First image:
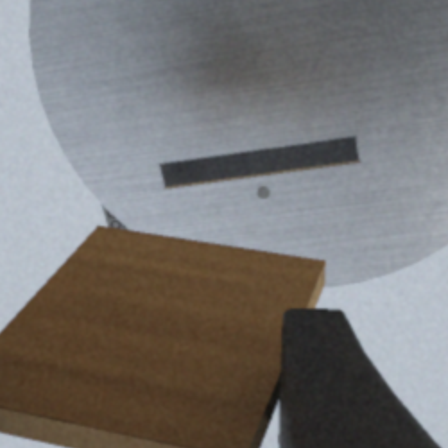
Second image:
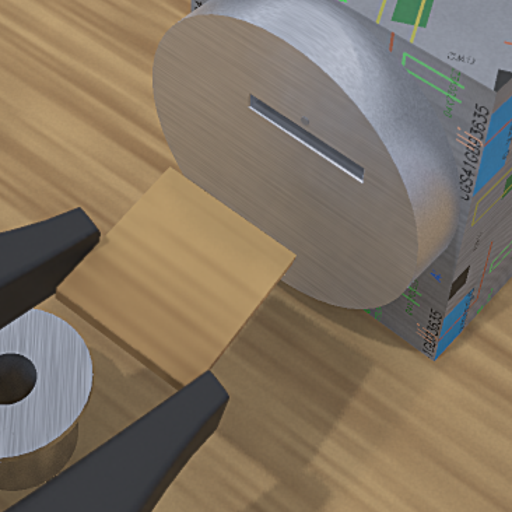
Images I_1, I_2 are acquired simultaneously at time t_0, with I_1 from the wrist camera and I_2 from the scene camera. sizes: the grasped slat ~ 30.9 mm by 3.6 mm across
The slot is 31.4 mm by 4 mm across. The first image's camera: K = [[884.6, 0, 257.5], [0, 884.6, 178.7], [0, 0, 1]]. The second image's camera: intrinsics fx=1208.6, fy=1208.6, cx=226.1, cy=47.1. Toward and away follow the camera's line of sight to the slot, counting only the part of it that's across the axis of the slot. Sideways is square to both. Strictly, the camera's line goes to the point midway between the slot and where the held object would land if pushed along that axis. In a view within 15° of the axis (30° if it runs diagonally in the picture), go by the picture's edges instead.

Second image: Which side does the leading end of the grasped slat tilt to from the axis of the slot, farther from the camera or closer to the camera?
farther
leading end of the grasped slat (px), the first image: (209, 253)

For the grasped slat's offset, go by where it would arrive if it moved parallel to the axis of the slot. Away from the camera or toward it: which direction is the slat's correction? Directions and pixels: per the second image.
Away from the camera.

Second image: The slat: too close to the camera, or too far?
Too close
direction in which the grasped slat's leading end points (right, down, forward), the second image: [0.56, -0.57, 0.61]
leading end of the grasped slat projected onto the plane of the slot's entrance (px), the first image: (238, 171)
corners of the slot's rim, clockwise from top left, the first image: (158, 165), (355, 137), (359, 161), (164, 187)
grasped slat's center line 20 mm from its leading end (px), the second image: (172, 283)
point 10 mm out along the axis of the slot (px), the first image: (248, 190)
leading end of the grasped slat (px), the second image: (230, 214)
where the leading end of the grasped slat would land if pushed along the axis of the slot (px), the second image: (316, 141)
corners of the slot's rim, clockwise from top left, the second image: (249, 94), (363, 168), (361, 181), (249, 107)
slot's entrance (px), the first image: (257, 163)

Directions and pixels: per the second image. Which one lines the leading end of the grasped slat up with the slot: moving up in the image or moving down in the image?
up

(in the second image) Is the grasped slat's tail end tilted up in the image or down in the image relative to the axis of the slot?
down

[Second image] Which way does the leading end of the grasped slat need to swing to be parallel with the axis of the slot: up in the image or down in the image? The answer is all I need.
down

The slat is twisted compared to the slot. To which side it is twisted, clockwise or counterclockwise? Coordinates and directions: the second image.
Clockwise
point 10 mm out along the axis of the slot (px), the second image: (273, 162)
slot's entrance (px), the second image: (304, 136)

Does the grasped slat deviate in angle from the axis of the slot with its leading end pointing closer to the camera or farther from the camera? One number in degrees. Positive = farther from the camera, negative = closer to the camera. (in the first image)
-4

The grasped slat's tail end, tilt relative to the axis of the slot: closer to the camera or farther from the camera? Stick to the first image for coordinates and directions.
farther

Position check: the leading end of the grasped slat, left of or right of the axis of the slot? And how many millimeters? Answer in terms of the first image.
2 mm left

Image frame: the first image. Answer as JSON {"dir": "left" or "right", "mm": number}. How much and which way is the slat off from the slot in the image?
{"dir": "left", "mm": 2}
